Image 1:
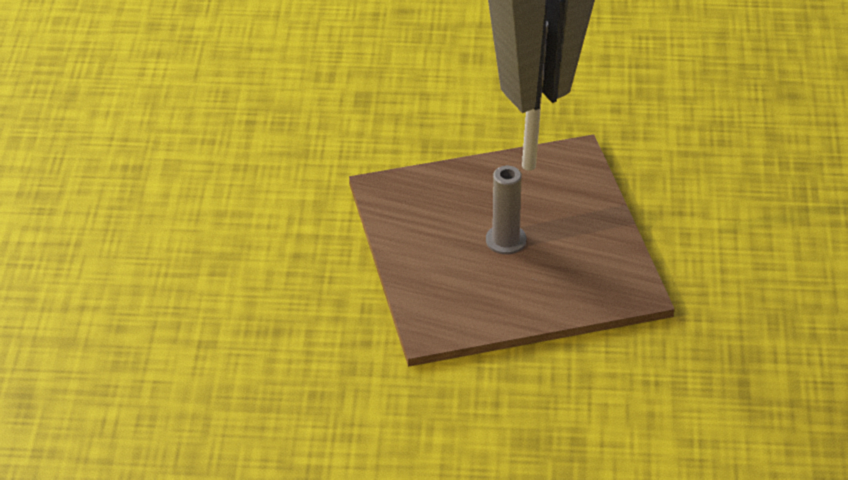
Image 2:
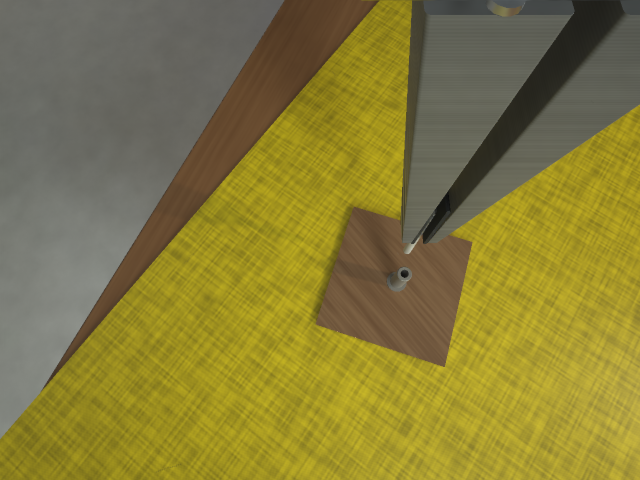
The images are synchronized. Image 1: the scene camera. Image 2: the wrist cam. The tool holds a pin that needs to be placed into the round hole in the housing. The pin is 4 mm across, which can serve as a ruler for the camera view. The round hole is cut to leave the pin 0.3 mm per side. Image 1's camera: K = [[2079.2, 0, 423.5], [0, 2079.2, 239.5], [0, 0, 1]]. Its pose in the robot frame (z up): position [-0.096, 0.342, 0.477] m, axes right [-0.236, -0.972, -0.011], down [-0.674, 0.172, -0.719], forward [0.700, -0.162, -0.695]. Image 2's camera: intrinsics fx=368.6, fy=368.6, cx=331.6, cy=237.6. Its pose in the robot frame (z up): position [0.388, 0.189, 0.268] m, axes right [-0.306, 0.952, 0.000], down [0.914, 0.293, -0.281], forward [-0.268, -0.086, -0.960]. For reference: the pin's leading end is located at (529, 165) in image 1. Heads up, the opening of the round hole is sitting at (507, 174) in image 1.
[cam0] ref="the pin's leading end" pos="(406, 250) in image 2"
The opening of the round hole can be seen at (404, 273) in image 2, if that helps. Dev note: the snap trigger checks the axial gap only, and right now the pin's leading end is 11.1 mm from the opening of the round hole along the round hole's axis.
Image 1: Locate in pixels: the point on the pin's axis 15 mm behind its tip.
(532, 127)

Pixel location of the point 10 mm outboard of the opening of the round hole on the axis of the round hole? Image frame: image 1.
(508, 148)

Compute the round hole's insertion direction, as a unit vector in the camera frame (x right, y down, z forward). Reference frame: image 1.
[0.01, 0.72, 0.70]

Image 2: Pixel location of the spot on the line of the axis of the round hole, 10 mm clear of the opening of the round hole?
(408, 270)

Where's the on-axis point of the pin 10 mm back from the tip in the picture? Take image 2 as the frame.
(410, 244)

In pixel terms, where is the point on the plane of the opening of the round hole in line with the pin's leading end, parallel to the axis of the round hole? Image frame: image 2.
(403, 255)

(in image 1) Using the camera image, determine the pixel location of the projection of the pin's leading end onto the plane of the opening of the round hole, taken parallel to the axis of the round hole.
(528, 194)

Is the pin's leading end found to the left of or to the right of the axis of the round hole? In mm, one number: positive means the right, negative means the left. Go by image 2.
-0.3

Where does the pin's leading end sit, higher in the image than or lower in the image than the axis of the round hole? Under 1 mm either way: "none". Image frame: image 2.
Higher

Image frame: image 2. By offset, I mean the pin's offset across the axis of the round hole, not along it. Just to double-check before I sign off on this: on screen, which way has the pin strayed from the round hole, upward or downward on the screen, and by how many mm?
Upward, 10.4 mm

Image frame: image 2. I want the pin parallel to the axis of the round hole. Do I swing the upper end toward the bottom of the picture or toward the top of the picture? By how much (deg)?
Down, 3°
